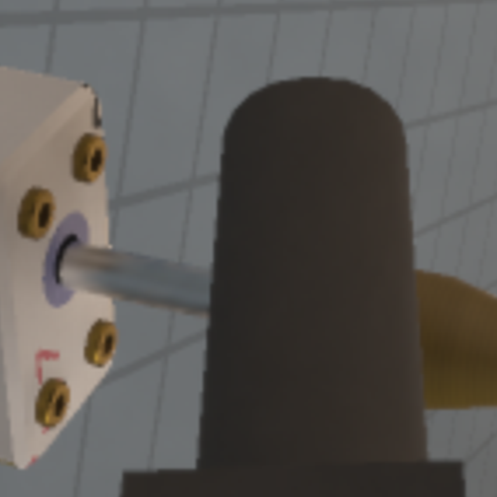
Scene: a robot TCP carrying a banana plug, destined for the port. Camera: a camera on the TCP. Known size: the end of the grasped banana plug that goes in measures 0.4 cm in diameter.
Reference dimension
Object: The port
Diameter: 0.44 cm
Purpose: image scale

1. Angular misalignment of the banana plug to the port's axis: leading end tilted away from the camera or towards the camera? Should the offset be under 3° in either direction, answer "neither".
neither
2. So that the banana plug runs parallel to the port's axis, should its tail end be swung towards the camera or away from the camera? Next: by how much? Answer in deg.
2° away
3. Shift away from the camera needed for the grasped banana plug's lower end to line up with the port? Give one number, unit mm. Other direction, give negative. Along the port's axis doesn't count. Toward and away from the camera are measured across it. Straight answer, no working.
0.4
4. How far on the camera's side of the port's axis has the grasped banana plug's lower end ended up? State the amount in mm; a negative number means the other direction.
0.4
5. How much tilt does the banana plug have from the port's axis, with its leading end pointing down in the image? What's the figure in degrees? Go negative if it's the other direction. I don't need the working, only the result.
1
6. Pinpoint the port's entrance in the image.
(66,259)
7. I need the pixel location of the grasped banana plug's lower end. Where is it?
(65,263)
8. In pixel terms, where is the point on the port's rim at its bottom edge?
(60,285)
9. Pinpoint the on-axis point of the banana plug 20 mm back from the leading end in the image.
(290,311)
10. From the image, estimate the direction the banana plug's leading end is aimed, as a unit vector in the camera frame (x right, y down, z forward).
[-0.93, -0.17, 0.32]
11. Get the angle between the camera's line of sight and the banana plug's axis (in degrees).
64
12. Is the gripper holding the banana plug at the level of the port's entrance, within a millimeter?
Yes
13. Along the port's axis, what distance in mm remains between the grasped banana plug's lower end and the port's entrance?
0.2 mm
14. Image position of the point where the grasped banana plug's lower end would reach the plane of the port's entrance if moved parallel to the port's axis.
(63,263)
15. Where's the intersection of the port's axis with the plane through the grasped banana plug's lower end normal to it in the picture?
(68,260)
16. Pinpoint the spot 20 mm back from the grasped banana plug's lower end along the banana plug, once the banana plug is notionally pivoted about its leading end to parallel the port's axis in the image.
(291,317)
